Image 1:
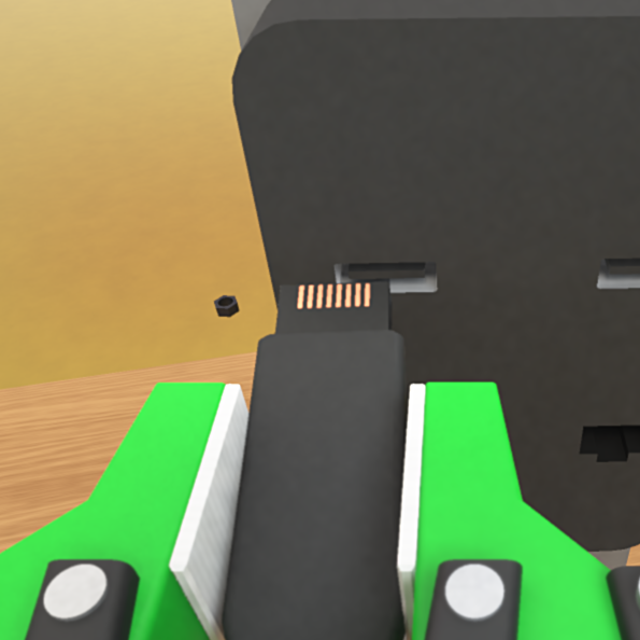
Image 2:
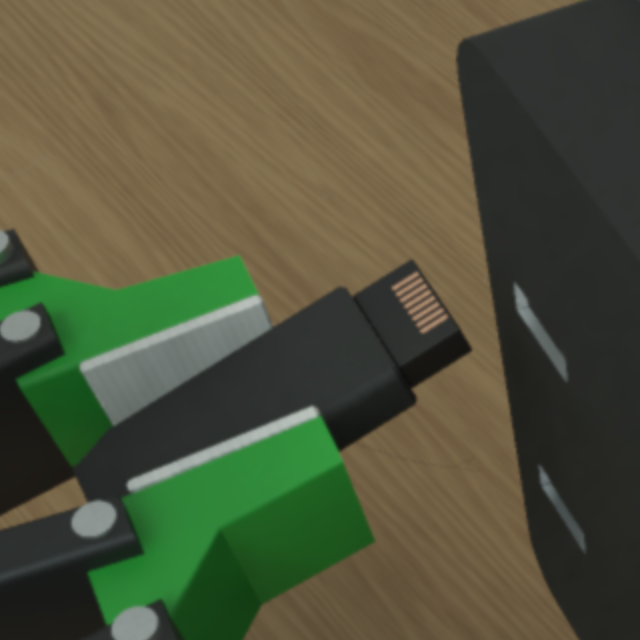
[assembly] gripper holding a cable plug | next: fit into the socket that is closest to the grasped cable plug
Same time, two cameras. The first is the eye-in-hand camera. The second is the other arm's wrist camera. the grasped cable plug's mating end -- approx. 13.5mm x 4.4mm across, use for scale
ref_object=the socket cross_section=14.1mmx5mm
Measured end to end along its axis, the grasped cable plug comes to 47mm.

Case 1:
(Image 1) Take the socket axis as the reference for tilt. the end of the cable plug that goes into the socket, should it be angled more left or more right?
right

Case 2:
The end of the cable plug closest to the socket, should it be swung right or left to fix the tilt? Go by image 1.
It should be swung right.

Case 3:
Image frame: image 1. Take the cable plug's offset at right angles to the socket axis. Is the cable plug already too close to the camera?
Yes

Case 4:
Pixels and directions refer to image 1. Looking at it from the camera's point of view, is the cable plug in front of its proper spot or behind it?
front

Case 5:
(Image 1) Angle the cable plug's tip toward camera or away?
away

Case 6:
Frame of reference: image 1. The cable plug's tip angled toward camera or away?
toward

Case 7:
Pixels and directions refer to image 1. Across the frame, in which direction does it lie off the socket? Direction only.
left

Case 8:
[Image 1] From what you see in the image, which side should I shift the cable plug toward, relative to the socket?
The right
